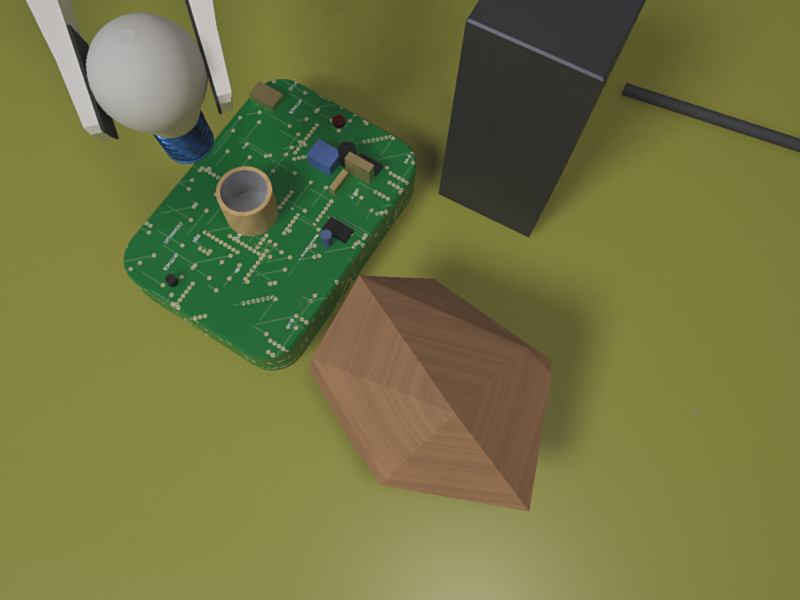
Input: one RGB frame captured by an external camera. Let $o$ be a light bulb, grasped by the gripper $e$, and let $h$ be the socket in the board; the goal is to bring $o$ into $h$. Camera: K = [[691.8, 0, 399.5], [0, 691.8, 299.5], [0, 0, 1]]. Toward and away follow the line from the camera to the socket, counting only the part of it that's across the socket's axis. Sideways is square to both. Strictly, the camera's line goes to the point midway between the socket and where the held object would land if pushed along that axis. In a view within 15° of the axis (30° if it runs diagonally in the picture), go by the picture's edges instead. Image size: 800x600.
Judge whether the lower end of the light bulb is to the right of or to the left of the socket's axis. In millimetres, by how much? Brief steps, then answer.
Leading end at (189, 142), socket at (243, 190)
Gap along the axis ≈ 31.8 mm
Pushed straight in, it lands at (216, 197)
Its miss has a component of 28.2 px to the left
Scale that way ≈ 3.2 px/mm
Offset = 28.2 / 3.2 = 8.8 mm
Answer: 8.8 mm left
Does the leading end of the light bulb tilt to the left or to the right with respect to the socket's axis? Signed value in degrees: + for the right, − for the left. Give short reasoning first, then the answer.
Leading end at (189, 142)
30 mm back along its center line: (149, 74)
If it were straight, that would be at (155, 72)
The difference has a component of 7.0 px to the left
At about 4.41 px/mm, that's 7.0 / 4.41 = 1.6 mm
Its back end leans asin(1.6 / 30) = 3° that way, so its leading end points to the right
Answer: 3
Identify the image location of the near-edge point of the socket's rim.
(252, 210)
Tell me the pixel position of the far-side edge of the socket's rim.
(235, 171)
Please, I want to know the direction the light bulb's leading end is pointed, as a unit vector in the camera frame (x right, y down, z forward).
[0.02, 0.31, 0.95]
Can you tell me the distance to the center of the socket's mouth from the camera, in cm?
22.8 cm
